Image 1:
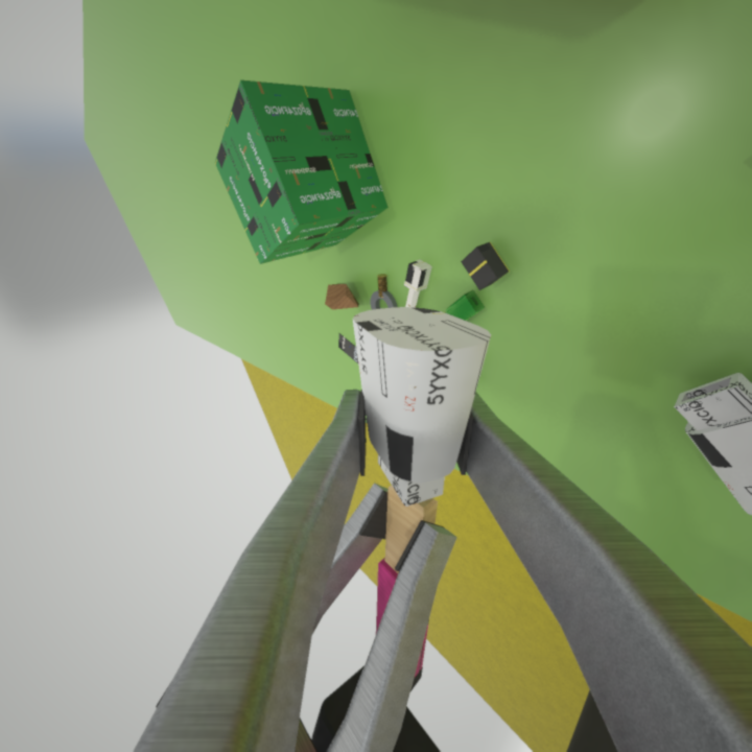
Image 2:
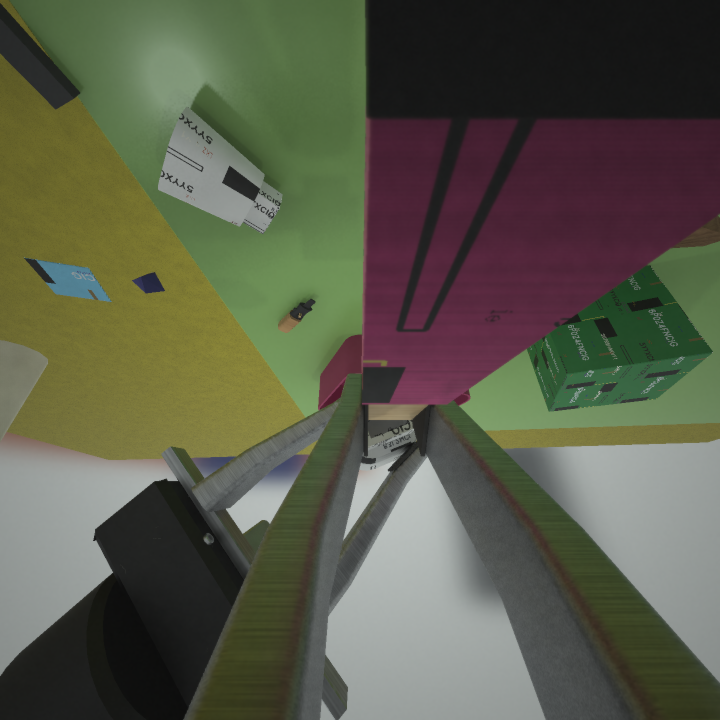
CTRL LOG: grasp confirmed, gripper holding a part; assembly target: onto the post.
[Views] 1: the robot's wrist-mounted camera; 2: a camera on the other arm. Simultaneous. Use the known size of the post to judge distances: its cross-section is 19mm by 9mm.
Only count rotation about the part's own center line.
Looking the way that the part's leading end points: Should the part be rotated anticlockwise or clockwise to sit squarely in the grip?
clockwise
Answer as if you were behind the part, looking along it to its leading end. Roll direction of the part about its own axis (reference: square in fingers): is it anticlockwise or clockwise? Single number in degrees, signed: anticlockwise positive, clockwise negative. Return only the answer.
22
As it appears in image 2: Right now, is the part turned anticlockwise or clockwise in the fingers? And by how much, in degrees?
22° clockwise
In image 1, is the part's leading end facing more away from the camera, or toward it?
away
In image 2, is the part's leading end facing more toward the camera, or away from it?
toward
